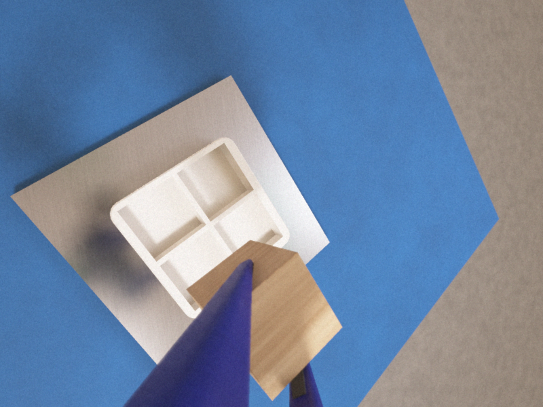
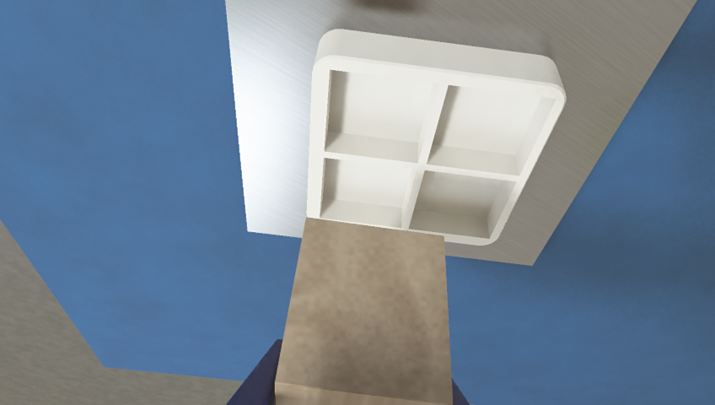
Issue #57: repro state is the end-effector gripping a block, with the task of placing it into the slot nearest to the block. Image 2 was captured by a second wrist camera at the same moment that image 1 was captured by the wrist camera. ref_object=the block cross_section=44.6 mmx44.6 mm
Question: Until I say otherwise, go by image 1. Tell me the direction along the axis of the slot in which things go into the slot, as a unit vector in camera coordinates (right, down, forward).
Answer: [-0.45, 0.00, 0.89]
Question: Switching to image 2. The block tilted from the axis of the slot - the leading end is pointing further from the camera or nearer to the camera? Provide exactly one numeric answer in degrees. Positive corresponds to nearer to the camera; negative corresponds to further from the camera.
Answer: 0
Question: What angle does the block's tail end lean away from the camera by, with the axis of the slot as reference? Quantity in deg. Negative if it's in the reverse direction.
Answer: 0
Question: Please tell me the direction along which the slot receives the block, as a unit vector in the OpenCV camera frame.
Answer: [0.07, -0.74, 0.67]
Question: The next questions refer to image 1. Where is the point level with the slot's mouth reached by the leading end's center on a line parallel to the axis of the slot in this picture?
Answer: (203, 268)
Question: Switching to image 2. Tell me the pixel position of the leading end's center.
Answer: (366, 265)
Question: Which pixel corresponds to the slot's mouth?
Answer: (377, 120)
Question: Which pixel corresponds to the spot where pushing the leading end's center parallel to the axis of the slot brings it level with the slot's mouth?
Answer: (377, 122)
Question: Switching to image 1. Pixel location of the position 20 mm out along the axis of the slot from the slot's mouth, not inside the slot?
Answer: (209, 274)
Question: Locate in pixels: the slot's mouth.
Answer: (202, 269)
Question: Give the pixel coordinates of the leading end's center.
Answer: (239, 293)
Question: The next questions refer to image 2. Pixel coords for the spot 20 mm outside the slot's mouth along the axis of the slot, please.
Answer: (375, 149)
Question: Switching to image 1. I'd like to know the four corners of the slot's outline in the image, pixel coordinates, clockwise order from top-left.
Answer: (159, 266), (209, 228), (240, 272), (195, 311)
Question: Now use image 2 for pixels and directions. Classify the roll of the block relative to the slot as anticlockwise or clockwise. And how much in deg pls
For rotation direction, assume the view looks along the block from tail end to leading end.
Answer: Clockwise, 1 degree
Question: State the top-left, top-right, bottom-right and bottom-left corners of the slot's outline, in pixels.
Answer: (329, 69), (439, 83), (418, 163), (324, 151)
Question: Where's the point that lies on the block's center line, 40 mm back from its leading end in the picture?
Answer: (357, 375)
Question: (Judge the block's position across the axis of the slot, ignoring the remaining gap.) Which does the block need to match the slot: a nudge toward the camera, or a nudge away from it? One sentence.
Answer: It needs a nudge toward the camera.
